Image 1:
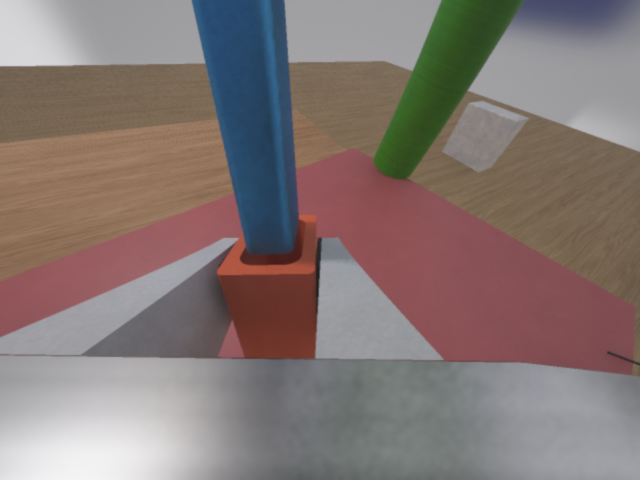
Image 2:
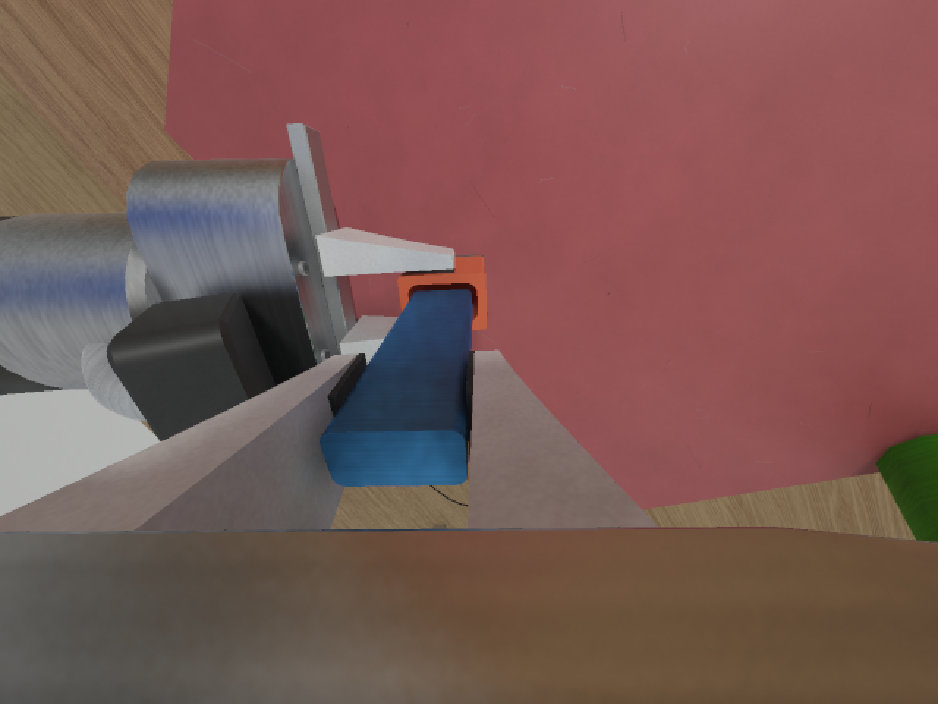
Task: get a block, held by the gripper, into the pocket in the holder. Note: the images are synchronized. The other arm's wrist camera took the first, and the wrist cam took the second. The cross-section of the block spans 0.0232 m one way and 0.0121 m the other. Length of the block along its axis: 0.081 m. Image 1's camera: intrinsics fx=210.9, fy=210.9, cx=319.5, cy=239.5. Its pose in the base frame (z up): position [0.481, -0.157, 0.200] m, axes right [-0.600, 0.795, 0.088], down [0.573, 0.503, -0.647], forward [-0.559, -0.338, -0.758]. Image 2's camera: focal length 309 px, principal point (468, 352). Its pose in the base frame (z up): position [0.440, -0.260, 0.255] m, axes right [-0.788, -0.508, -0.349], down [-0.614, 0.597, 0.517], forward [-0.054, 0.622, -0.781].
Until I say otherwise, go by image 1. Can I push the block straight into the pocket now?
Yes. It's lined up and straight, so slide it straight in.
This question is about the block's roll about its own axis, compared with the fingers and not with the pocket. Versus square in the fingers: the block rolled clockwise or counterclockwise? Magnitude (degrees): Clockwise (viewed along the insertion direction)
0°
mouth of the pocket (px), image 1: (277, 237)
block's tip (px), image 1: (276, 232)
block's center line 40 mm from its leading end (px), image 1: (254, 59)
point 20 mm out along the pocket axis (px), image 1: (268, 169)
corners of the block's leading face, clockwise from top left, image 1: (264, 217), (299, 216), (292, 254), (244, 254)
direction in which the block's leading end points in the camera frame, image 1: [0.01, 0.87, 0.50]
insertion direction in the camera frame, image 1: [0.01, 0.87, 0.50]
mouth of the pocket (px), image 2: (443, 303)
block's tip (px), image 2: (443, 305)
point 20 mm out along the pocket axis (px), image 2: (437, 321)
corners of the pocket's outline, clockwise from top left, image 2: (406, 285), (476, 282), (478, 321), (412, 323)
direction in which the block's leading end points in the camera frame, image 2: [0.02, -0.45, 0.89]
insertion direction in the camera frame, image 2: [0.02, -0.45, 0.89]
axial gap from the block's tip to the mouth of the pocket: 1.8 mm
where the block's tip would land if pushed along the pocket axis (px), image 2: (443, 303)
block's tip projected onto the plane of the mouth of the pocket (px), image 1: (277, 237)
